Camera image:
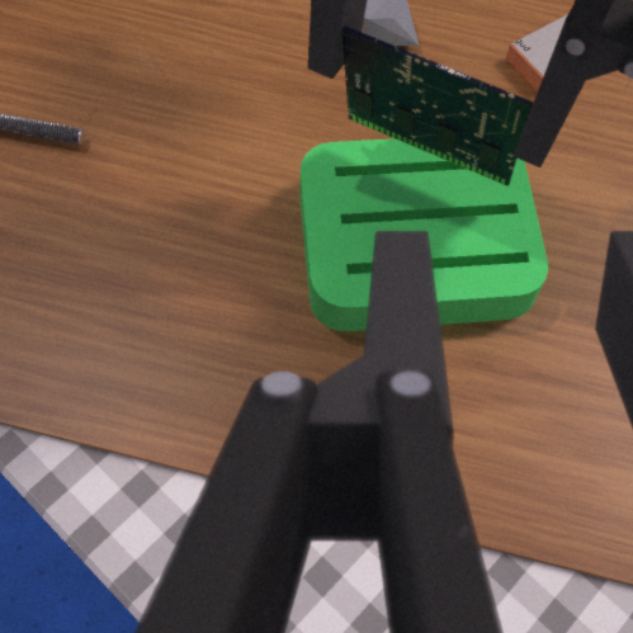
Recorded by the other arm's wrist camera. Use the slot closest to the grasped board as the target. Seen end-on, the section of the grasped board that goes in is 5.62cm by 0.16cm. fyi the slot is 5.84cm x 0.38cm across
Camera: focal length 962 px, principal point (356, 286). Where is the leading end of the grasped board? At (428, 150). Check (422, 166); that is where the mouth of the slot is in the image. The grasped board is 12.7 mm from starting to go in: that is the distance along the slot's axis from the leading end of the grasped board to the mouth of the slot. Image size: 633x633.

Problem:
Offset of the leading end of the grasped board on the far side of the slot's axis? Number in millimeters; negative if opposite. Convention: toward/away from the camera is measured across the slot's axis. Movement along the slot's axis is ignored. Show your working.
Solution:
Leading end at (428, 150), slot at (422, 166)
Gap along the axis ≈ 12.7 mm
Pushed straight in, it lands at (423, 173)
Its miss has a component of 6.0 px to the near side
Scale that way ≈ 2.46 px/mm
Offset = 6.0 / 2.46 = 2.4 mm
So: -2.4
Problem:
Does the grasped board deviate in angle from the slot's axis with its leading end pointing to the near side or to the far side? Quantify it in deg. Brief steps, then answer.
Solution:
Leading end at (428, 150)
50 mm back along its center line: (435, 66)
If it were straight, that would be at (450, 42)
The difference has a component of 24.5 px to the near side
At about 2.79 px/mm, that's 24.5 / 2.79 = 8.8 mm
Its upper end leans asin(8.8 / 50) = 10° that way, so its leading end points to the far side
So: Far side, 10°
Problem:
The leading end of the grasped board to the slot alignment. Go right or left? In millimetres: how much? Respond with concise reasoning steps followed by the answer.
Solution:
Leading end at (428, 150), slot at (422, 166)
Gap along the axis ≈ 12.7 mm
Pushed straight in, it lands at (423, 173)
Its miss has a component of 2.3 px right
Scale that way ≈ 3.01 px/mm
Offset = 2.3 / 3.01 = 0.8 mm
So: Left, 0.8 mm
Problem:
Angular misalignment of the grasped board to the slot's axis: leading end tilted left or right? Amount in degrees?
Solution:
Right, 3°
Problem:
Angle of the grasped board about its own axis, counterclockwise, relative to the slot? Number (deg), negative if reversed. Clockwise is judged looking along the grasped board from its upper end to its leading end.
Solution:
-32
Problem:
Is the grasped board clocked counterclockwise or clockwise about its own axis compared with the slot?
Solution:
Clockwise
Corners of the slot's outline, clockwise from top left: (334, 167), (506, 157), (508, 166), (335, 176)
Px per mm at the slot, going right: 3.0
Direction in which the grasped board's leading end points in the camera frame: [0.03, 0.32, 0.95]
